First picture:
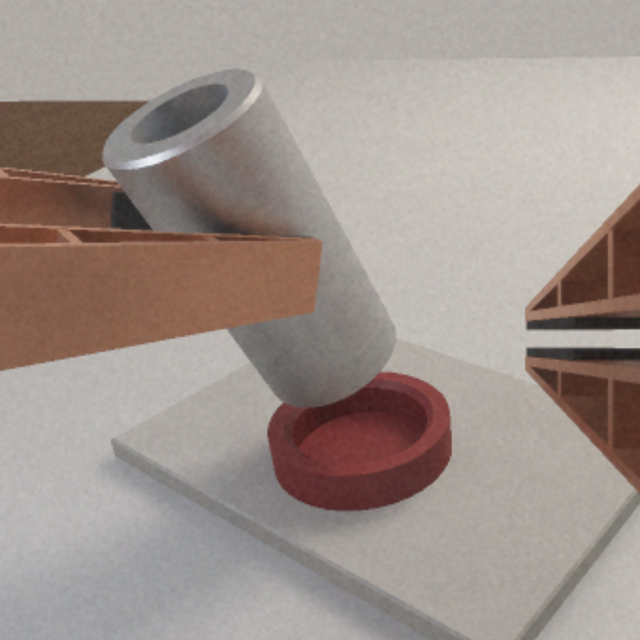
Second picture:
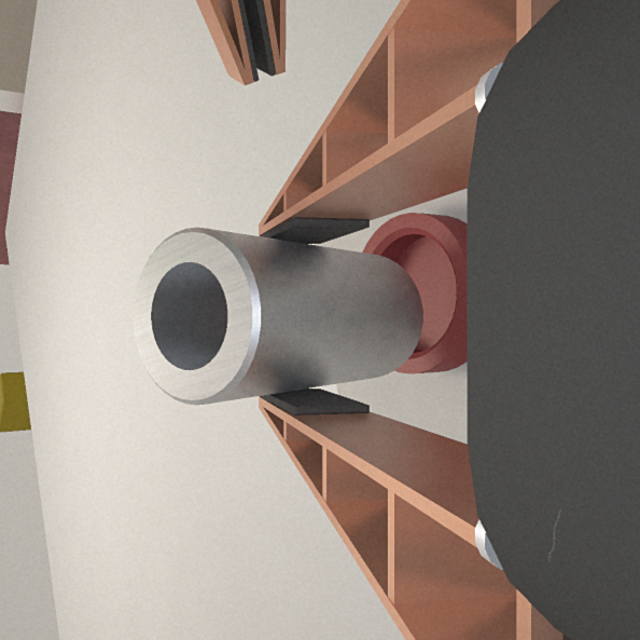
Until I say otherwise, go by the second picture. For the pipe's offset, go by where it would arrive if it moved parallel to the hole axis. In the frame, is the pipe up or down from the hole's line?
It's down from the line in the frame.
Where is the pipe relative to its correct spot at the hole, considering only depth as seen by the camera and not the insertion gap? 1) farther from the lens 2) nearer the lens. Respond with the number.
2
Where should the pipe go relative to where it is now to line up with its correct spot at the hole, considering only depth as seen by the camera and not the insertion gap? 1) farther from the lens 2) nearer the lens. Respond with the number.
1
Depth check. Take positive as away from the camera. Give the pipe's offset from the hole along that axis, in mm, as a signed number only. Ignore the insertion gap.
-2
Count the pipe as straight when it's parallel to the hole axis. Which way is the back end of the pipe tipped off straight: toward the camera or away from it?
The back end is tipped toward the camera.
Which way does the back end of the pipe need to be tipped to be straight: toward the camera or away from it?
The back end needs to be tipped away from the camera.
